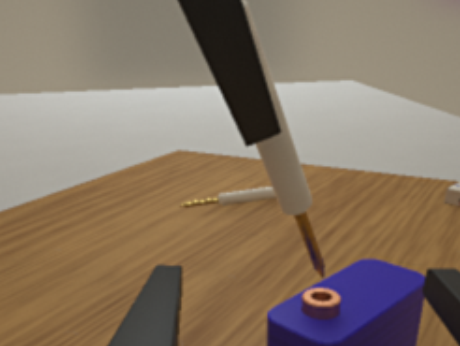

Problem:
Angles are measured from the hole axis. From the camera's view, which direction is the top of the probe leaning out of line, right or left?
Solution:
Left
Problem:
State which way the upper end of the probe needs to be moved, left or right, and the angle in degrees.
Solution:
Right, 16 degrees
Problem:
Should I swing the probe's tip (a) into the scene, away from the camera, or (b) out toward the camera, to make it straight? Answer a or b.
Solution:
b
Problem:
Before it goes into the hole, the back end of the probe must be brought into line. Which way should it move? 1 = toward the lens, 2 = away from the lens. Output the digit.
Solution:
2
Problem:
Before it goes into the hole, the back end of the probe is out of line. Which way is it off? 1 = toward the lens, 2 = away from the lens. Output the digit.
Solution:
1
